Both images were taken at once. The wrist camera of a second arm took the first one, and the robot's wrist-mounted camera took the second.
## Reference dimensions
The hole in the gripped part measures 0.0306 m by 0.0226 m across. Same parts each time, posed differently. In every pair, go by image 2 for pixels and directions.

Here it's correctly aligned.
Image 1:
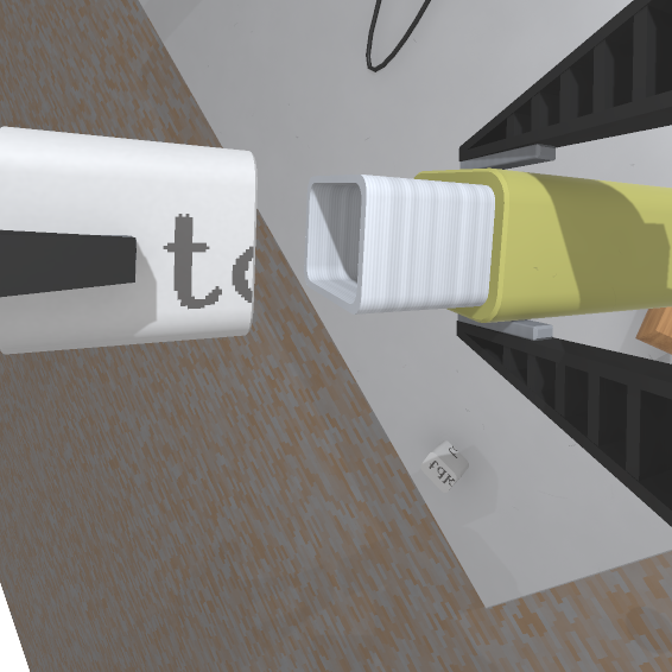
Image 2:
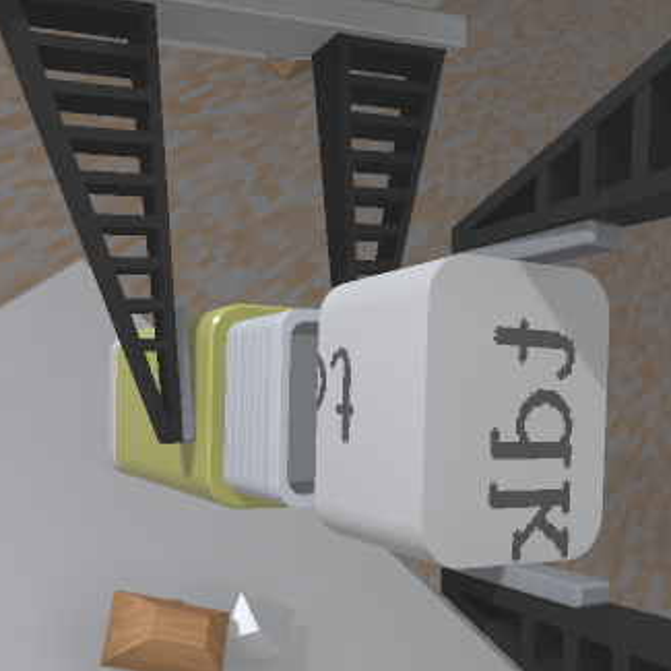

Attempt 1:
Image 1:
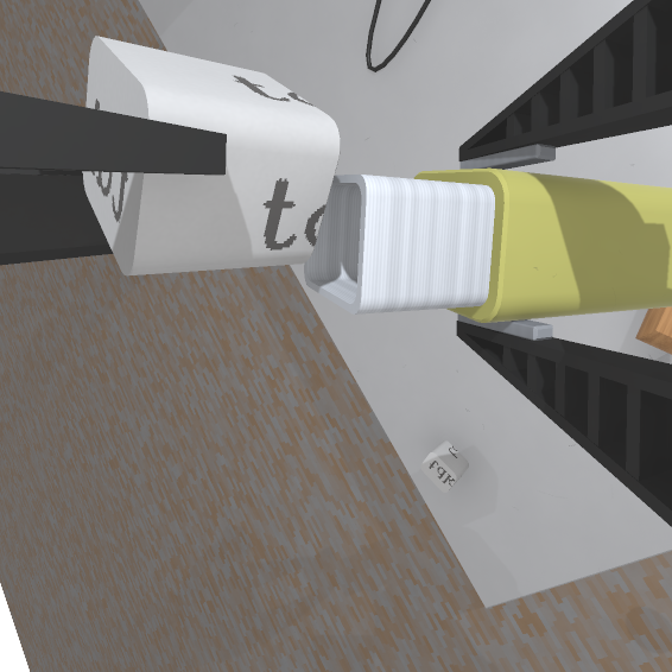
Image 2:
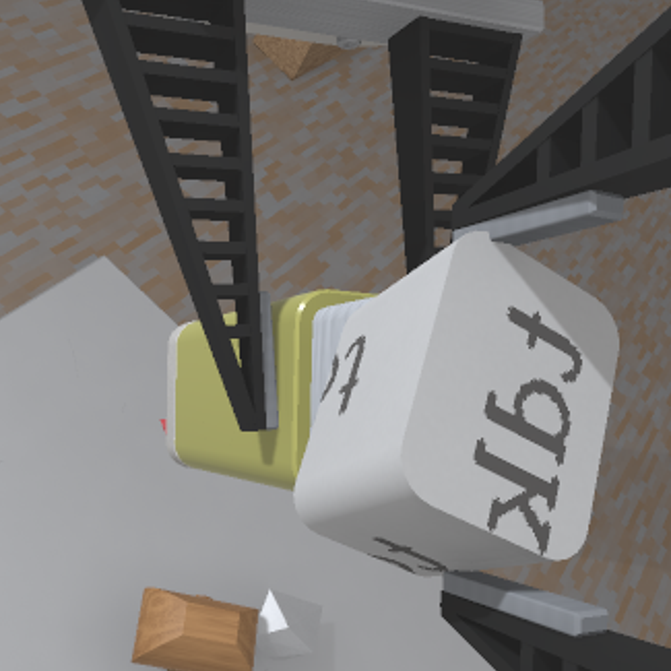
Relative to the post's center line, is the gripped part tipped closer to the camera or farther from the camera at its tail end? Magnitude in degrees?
1 degree farther

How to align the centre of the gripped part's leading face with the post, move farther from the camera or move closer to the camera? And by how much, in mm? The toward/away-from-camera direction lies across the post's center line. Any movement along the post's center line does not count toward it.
12.0 mm farther

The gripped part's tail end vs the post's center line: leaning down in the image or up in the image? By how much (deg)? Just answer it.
14 degrees up

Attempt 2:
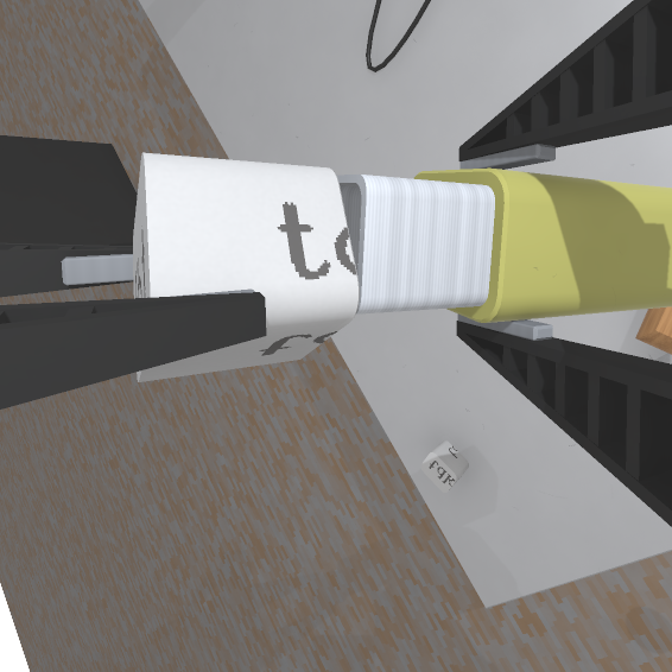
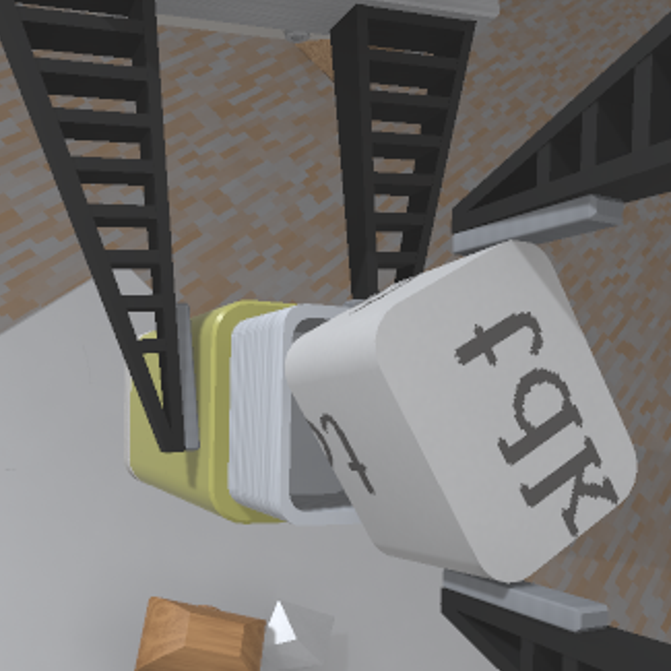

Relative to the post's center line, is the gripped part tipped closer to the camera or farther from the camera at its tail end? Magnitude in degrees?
1 degree farther

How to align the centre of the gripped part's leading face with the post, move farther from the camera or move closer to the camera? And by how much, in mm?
5.8 mm closer

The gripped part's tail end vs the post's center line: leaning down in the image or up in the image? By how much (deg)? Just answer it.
3 degrees up
